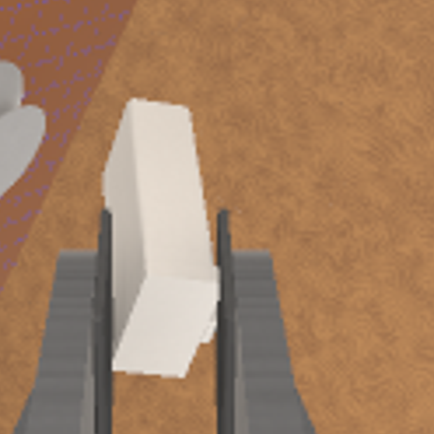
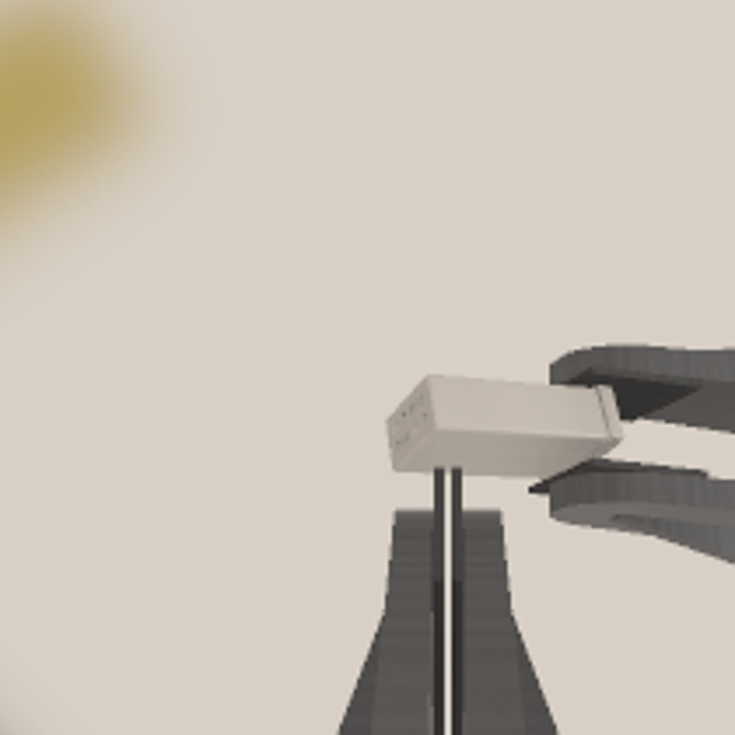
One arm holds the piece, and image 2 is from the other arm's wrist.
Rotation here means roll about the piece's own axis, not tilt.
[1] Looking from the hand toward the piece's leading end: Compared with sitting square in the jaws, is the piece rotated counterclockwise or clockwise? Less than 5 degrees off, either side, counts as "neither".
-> clockwise
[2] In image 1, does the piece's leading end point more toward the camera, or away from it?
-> away
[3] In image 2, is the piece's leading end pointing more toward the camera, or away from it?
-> toward
